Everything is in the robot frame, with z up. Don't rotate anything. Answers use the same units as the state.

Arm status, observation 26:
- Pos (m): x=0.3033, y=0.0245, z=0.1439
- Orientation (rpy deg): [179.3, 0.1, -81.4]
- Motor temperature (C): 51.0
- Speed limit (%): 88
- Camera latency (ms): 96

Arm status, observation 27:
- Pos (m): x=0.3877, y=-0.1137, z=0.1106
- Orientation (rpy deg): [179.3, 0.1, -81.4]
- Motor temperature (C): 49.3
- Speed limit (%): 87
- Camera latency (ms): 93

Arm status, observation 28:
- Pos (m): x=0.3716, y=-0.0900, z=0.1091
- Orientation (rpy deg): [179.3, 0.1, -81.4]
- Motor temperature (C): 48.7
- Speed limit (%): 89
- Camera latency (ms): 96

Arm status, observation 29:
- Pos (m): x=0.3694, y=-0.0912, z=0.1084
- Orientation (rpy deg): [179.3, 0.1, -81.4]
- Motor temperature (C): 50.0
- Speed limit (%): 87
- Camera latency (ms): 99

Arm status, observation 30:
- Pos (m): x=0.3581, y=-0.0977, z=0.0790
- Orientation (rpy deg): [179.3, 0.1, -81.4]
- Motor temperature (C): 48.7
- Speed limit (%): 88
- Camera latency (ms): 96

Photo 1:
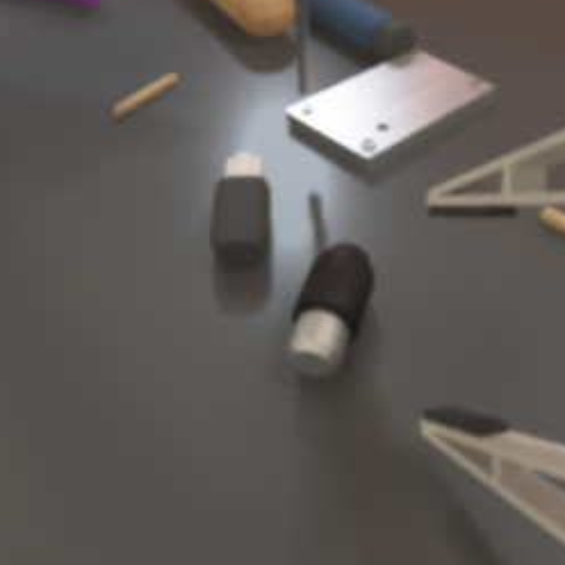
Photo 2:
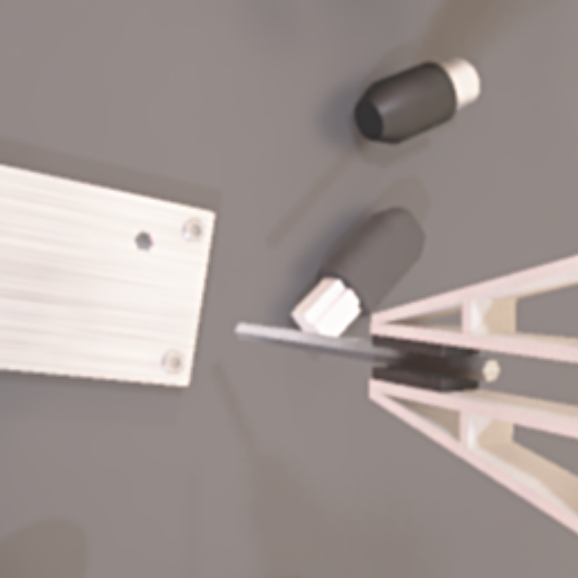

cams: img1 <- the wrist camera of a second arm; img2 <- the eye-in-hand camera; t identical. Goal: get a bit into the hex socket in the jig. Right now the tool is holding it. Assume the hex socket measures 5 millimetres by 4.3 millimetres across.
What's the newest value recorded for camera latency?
96 ms

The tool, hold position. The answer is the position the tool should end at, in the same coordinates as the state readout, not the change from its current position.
x=0.3581, y=-0.0977, z=0.0790

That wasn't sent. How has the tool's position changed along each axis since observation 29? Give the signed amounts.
x=-0.0113, y=-0.0065, z=-0.0294
